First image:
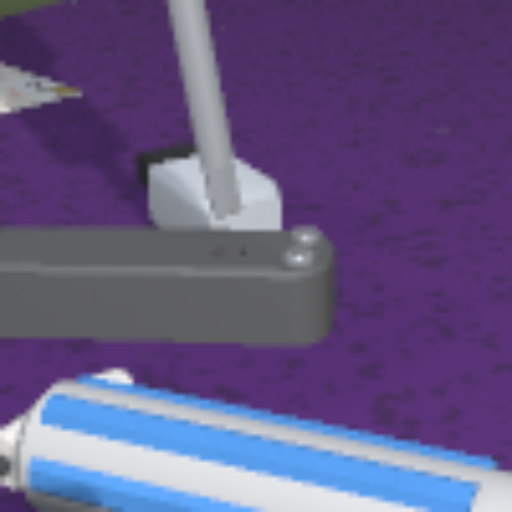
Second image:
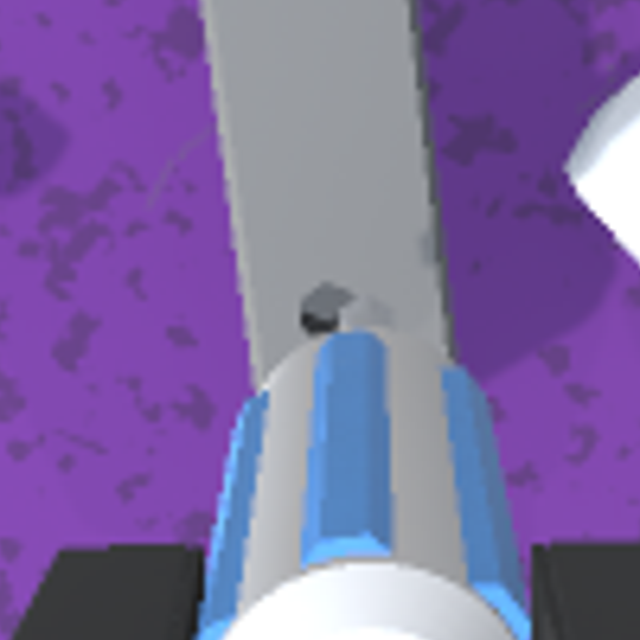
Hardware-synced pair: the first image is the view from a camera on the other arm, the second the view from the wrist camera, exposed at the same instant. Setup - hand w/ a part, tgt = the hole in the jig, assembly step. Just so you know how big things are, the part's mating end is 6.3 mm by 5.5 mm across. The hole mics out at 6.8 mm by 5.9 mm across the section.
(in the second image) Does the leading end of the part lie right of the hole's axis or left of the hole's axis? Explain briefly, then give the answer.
Tip at [366, 324], hole at [329, 313]
Gap along the axis ≈ 6.9 mm
Pushed straight in, it lands at [362, 303]
Its miss has a component of 34.4 px right
Scale that way ≈ 9.7 px/mm
Offset = 34.4 / 9.7 = 3.5 mm
=> Right
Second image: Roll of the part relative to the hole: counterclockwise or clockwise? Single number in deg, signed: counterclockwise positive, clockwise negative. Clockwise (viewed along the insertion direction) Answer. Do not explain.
-6
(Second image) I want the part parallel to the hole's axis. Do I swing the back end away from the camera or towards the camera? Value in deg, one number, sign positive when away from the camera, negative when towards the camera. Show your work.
Tip at [366, 324]
50 mm back along its center line: [367, 437]
If it were straight, that would be at [404, 505]
The difference has a component of 72.0 px towards the camera
At about 11.08 px/mm, that's 72.0 / 11.08 = 6.5 mm
Its back end leans asin(6.5 / 50) = 7° that way, so its tip points away from the camera
=> 7
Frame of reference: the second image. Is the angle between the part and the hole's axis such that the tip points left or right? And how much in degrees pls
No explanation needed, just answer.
2° right
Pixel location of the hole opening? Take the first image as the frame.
[228, 252]
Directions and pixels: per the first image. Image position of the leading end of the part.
[226, 211]
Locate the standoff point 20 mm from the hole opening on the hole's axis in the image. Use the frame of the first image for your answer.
[223, 151]
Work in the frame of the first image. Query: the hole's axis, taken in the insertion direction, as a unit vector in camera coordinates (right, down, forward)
[0.02, 0.82, 0.57]
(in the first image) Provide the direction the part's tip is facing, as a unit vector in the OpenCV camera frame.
[0.16, 0.79, 0.59]
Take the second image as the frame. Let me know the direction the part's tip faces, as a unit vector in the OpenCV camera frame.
[-0.04, -0.24, 0.97]
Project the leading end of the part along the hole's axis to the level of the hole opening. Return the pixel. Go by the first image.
[228, 244]
